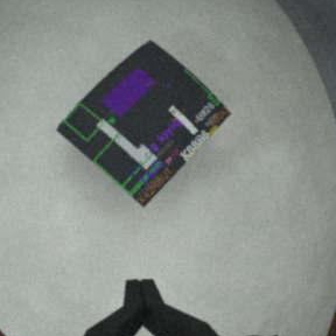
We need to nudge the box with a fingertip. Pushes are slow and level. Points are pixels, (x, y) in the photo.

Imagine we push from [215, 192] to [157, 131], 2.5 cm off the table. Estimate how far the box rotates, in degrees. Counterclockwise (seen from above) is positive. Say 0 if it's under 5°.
0
